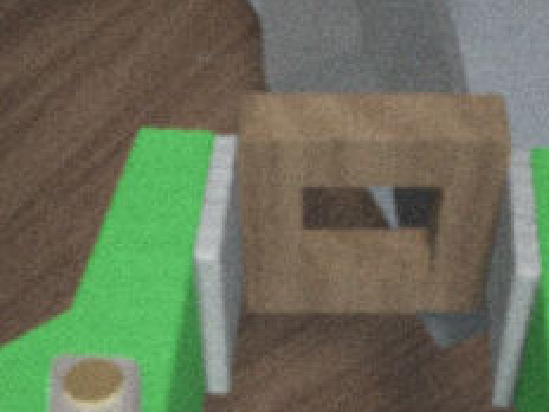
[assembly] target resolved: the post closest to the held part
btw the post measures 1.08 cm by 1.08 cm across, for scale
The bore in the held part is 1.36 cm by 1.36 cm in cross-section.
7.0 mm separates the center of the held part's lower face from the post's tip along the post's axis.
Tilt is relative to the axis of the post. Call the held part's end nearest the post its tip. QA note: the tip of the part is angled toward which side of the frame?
Right

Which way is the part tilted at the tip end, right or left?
Right

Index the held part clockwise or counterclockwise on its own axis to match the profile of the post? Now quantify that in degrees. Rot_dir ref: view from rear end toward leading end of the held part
counterclockwise, 26 degrees

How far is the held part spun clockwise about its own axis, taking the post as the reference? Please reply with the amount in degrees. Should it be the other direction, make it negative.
26

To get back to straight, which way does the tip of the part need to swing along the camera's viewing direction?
Away from the camera

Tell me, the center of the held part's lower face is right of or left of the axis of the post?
right

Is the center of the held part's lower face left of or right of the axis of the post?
right

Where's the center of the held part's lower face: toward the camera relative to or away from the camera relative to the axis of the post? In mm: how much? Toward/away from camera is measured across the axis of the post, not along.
away, 5.5 mm

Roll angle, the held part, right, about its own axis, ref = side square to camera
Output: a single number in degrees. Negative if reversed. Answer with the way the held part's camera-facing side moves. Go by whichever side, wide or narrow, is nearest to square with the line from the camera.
5
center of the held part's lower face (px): [367, 185]
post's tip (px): [336, 101]
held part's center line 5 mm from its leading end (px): [369, 221]
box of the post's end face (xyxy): [265, 42, 405, 156]
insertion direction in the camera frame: [-0.09, -0.79, 0.61]
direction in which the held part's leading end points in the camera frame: [-0.04, -0.83, 0.56]
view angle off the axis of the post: 39 degrees
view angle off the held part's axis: 47 degrees
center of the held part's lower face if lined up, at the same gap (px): [342, 146]
